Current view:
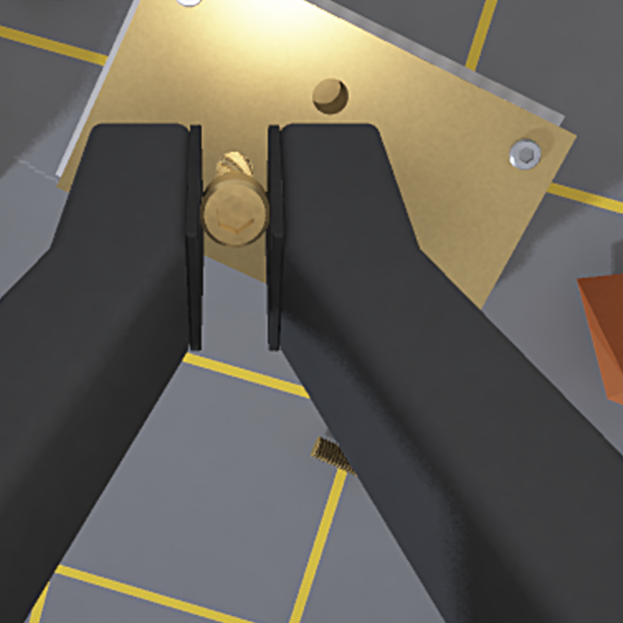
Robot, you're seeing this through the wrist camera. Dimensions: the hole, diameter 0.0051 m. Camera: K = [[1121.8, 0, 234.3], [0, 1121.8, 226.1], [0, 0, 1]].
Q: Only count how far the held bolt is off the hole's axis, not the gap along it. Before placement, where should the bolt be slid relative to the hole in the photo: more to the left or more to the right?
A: It should be slid more to the right.

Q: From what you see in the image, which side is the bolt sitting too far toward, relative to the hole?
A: The left

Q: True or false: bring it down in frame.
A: False

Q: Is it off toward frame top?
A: No
